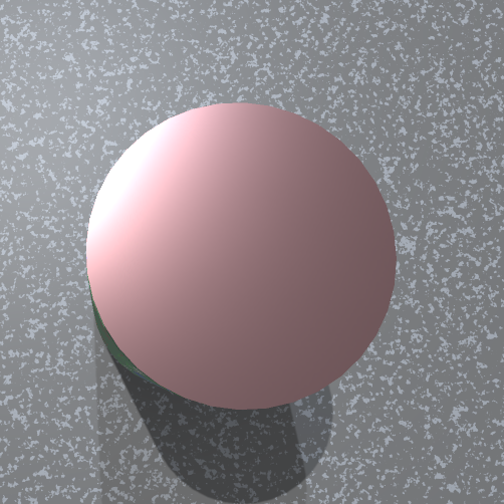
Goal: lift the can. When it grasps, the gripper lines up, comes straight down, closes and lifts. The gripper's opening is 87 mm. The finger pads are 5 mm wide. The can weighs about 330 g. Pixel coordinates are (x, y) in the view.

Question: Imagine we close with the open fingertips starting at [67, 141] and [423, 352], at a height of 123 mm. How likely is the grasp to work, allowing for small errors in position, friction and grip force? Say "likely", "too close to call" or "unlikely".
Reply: too close to call
